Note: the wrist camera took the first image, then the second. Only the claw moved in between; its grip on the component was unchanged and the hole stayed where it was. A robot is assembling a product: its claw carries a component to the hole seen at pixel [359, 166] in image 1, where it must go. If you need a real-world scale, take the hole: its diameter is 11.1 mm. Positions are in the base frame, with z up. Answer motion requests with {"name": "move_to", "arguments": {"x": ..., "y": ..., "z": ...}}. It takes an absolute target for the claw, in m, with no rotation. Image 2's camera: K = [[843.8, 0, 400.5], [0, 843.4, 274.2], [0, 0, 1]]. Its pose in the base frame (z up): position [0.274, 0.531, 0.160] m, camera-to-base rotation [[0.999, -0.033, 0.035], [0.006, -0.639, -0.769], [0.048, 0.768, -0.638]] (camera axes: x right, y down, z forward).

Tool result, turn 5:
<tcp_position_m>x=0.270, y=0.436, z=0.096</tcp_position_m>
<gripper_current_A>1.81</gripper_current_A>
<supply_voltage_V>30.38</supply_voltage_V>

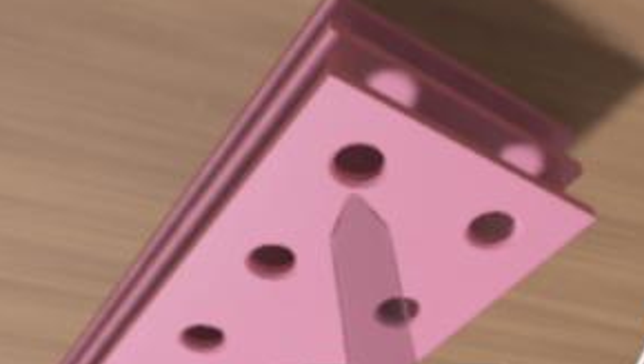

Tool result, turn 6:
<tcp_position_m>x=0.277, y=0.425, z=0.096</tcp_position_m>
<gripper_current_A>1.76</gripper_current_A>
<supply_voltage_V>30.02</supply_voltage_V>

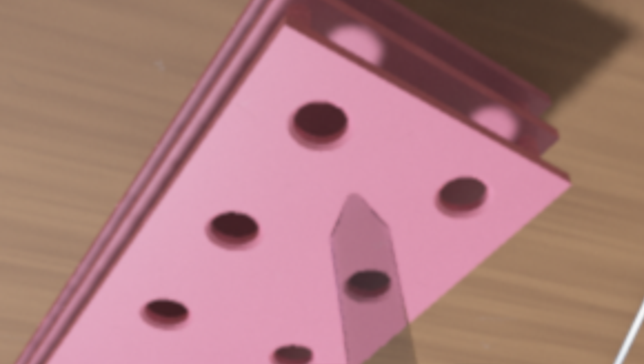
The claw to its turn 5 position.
{"name": "move_to", "arguments": {"x": 0.270, "y": 0.436, "z": 0.096}}
